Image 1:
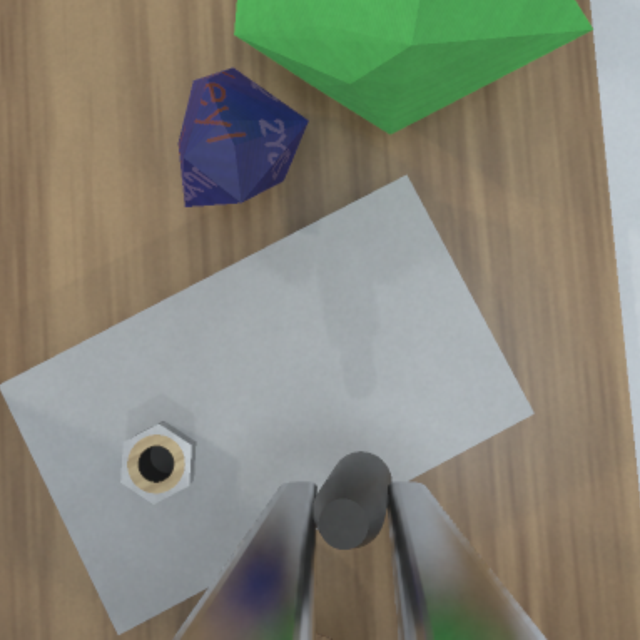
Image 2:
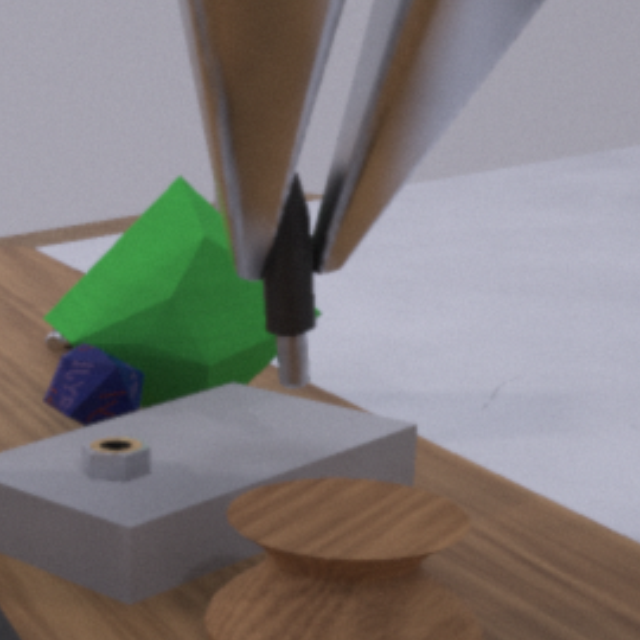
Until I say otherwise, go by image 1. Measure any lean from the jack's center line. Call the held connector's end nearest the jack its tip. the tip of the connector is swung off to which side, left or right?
right
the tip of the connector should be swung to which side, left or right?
left
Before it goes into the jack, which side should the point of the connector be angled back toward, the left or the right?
It should be angled back toward the left.
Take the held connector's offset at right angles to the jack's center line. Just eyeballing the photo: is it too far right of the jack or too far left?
It's too far right.
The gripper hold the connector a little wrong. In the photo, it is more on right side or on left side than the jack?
Right side
